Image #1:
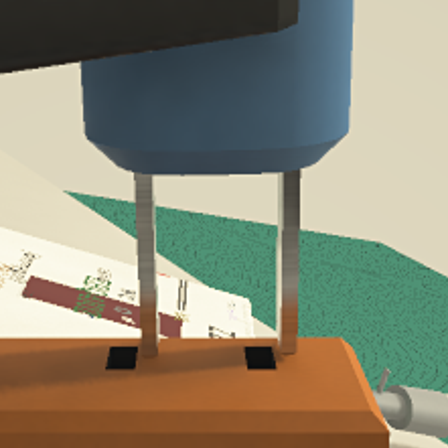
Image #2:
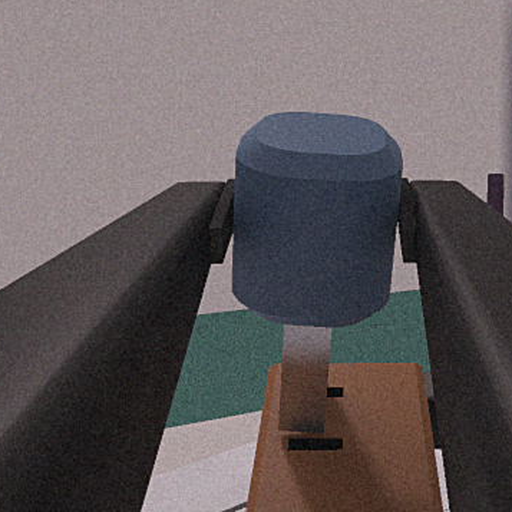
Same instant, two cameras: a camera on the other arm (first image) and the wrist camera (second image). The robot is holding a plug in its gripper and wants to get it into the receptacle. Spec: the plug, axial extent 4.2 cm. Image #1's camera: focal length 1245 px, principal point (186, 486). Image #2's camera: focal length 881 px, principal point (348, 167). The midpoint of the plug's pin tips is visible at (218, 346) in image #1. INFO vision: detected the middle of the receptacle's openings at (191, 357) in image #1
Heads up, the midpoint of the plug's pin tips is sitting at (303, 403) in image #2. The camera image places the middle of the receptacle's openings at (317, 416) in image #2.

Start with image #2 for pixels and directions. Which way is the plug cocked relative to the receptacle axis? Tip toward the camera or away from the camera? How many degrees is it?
away, 2 degrees

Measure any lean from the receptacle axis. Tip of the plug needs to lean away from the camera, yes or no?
No

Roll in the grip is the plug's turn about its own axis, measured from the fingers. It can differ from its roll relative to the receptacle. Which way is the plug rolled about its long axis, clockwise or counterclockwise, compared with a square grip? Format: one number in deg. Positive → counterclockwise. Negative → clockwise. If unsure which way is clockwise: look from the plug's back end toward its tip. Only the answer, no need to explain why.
0

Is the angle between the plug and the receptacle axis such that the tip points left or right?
left

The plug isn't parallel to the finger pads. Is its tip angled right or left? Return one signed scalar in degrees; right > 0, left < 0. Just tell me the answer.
-5

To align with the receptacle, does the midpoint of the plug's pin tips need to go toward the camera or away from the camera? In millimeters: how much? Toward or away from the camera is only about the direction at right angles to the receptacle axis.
toward, 2.7 mm
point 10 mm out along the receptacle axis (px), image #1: (191, 249)
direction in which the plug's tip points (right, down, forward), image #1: [0.02, 0.89, 0.45]
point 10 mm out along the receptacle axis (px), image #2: (316, 355)
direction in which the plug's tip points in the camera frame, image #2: [-0.07, 0.94, 0.34]
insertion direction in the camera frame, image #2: [0.01, 0.95, 0.32]
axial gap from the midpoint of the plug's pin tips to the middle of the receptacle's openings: 0.5 mm
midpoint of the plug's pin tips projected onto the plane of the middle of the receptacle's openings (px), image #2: (303, 406)
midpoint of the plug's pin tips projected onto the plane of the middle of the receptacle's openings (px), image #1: (218, 351)
